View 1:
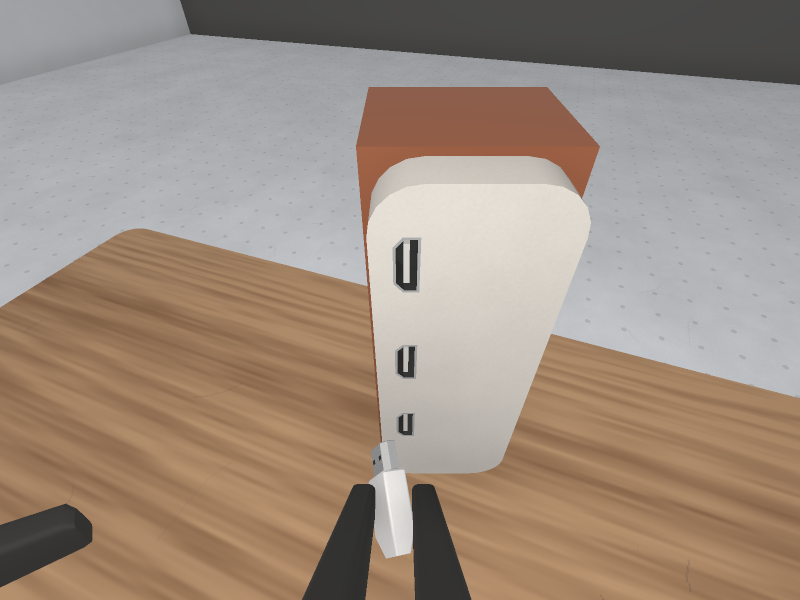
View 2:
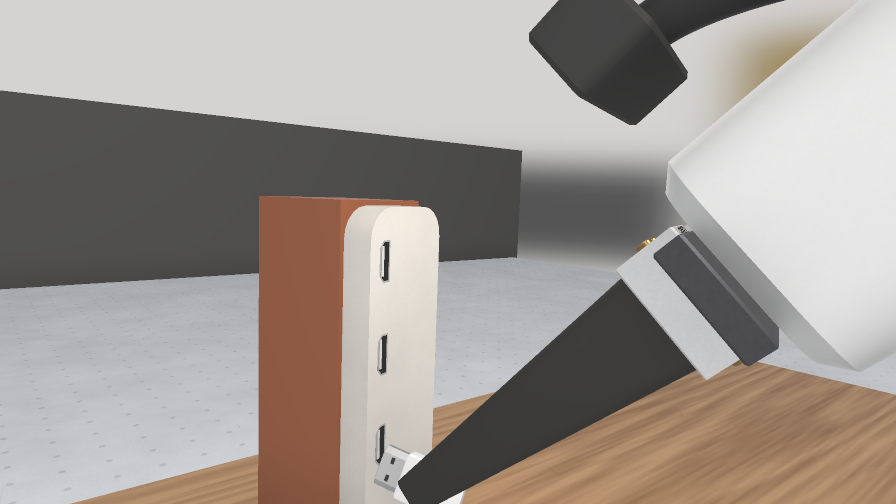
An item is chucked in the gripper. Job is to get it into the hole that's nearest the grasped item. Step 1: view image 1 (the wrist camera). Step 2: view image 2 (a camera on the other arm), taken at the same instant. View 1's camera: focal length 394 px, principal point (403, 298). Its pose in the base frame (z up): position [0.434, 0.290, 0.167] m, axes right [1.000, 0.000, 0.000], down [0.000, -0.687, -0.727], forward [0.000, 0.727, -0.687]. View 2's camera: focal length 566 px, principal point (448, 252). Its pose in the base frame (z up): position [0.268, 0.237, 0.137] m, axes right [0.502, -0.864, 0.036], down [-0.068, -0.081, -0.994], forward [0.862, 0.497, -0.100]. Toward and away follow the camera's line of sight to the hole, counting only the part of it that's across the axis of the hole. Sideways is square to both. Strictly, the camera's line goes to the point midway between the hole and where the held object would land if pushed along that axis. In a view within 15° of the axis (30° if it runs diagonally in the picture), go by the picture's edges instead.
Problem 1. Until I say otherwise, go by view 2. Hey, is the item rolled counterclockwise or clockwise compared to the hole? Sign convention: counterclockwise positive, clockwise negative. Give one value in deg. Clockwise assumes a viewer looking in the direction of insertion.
-20
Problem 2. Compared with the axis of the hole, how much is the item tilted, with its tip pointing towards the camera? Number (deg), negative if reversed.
+16
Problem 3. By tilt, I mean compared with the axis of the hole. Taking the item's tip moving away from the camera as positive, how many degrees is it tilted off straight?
-16°
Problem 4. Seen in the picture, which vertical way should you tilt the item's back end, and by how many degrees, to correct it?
Up, 6°
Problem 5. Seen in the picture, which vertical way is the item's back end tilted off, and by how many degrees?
Down, 6°
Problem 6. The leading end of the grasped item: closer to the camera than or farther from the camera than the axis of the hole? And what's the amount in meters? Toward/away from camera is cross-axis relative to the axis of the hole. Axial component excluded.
closer, 0.0059 m
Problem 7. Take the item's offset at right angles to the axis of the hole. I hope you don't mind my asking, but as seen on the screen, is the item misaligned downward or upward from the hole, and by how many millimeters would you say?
Downward, 6.0 mm
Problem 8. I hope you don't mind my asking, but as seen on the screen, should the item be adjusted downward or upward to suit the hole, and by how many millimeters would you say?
Upward, 6.0 mm
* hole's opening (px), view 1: (405, 424)
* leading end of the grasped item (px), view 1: (381, 446)
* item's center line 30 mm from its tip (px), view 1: (397, 550)
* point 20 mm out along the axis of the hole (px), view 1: (405, 484)
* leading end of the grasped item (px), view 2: (381, 463)
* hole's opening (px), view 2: (380, 445)
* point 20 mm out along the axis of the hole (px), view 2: (424, 459)
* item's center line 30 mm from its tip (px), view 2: (457, 499)
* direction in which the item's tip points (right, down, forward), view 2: [-0.91, -0.30, 0.29]
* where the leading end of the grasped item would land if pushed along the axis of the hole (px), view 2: (366, 458)
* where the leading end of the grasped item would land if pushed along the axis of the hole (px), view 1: (382, 427)
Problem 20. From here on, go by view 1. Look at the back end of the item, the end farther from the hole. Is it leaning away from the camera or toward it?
Away
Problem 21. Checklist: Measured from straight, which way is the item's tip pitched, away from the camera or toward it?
The tip is pitched 14° toward the camera.
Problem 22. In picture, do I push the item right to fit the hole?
Yes
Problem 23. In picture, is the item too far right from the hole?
No
